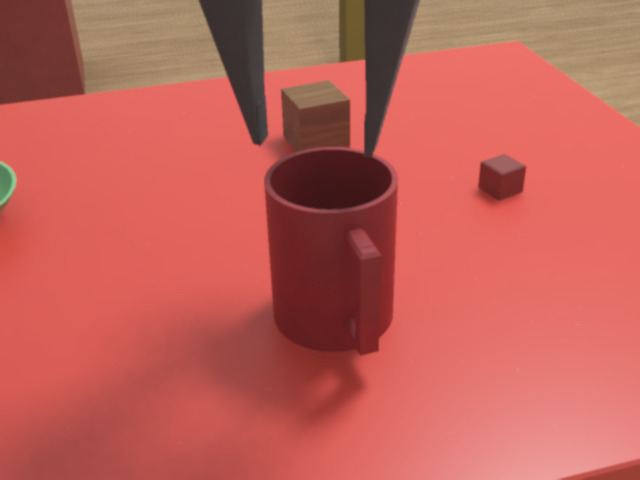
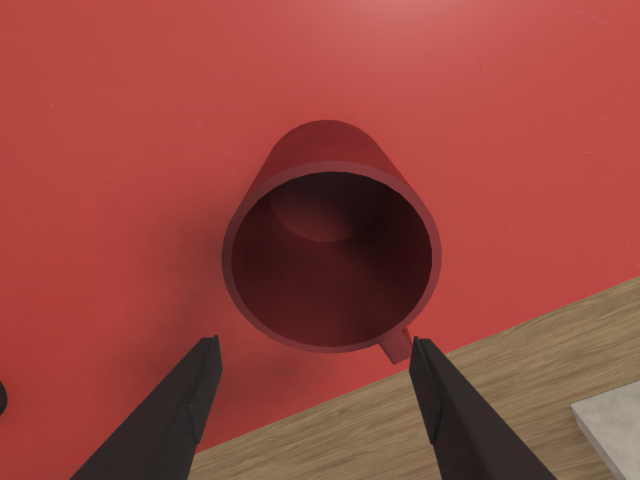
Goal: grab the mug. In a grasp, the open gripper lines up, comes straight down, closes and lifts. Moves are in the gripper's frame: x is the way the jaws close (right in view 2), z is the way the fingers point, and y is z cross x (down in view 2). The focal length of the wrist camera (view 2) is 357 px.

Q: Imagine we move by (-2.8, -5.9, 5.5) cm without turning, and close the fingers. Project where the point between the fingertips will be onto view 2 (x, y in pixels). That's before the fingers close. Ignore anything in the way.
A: (245, 132)

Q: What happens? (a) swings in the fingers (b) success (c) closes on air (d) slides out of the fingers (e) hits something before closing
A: e

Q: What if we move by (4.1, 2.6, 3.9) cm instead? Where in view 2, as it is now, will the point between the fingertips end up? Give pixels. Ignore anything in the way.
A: (407, 334)

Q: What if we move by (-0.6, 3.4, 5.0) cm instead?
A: (303, 334)
